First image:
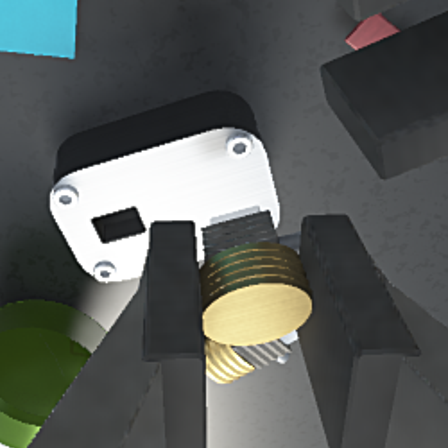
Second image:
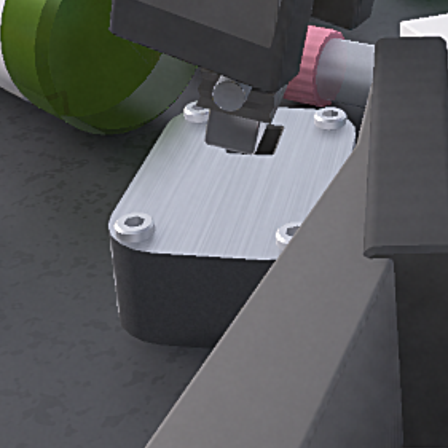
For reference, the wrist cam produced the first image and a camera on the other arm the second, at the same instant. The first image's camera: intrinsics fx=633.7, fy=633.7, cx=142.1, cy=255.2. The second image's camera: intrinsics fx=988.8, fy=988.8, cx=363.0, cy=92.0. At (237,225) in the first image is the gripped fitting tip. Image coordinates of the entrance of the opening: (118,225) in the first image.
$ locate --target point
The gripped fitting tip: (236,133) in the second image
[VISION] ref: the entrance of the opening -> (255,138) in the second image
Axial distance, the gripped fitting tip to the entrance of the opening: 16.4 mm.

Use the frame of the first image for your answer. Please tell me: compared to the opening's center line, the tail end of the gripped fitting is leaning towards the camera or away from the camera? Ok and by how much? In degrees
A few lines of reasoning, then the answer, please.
If it were straight, the gripped fitting would be seen about 40° from end-on
It's seen about 29° from end-on
Its tail end leans 40 - 29 = 11° towards the camera, so its tip points away from the camera
Answer: towards, 11°
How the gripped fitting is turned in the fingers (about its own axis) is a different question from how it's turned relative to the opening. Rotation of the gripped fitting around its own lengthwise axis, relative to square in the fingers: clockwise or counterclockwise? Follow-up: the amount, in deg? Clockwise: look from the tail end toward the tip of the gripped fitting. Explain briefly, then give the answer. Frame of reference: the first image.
Across its tip, its midline runs from (214,232) to (261,219)
Square in the fingers, that would run from (213,226) to (262,225)
So it's rolled about 15° counterclockwise
Answer: counterclockwise, 15°
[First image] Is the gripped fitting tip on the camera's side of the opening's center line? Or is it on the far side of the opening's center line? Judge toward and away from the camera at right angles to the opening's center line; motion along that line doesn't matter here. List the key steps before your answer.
The first image: tip at (237,225), opening at (118,225)
The second image: tip at (236,133), opening at (255,138)
Let g be the gap along the axis, d the offset away from the first image's camera, and s the offset to the right in the first image
s ≈ 28.1 mm
In the first image it looks -0.2 mm out along the axis: 0.63 g + 0.77 d - 0.11 s = -0.2
In the second image it looks -3.0 mm across the axis (right is positive): -0.91 d - 0.42 s = -3.0
Solving: g = 16.4 mm, d = -9.7 mm
Answer: camera's side
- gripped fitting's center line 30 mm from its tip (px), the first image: (253,303)
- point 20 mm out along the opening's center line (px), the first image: (118,280)
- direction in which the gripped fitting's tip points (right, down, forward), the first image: [0.04, -0.51, 0.86]
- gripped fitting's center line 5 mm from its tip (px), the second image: (241,106)
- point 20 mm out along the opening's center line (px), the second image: (251,42)
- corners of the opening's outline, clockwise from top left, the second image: (240,124), (282,126), (271,154), (227,152)
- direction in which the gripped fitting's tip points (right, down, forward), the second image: [-0.21, 0.88, 0.43]
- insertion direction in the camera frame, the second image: [-0.01, 0.91, 0.42]
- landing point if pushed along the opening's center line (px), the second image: (240,222)
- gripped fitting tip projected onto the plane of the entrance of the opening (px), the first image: (228,183)
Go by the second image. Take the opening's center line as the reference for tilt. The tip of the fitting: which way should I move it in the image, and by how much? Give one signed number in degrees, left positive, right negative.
-11°
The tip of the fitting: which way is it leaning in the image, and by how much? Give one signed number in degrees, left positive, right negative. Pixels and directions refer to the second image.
11°
